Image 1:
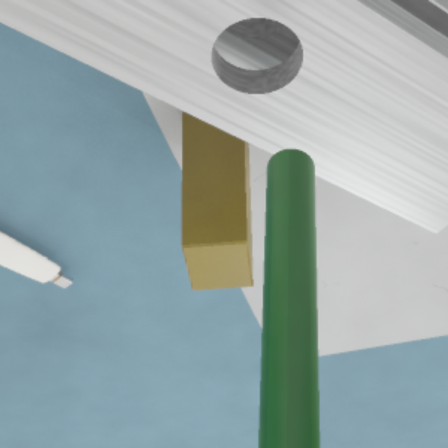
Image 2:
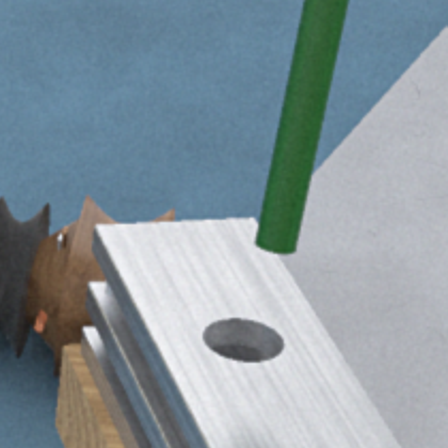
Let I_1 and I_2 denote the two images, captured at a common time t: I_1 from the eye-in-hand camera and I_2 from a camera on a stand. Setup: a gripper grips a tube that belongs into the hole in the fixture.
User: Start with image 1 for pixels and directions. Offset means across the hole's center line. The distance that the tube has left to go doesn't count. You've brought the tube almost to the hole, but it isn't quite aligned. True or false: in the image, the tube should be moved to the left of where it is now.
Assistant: True

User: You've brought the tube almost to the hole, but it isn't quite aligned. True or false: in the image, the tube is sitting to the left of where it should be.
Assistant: False

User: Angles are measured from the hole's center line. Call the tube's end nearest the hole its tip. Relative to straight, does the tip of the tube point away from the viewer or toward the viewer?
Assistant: away

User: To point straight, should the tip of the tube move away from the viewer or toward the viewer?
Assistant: toward

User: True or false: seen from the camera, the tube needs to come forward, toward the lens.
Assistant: True

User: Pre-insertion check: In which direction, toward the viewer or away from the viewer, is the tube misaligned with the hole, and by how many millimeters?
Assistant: Away from the viewer, 2 mm

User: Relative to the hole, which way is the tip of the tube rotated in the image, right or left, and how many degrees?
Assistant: Right, 3 degrees
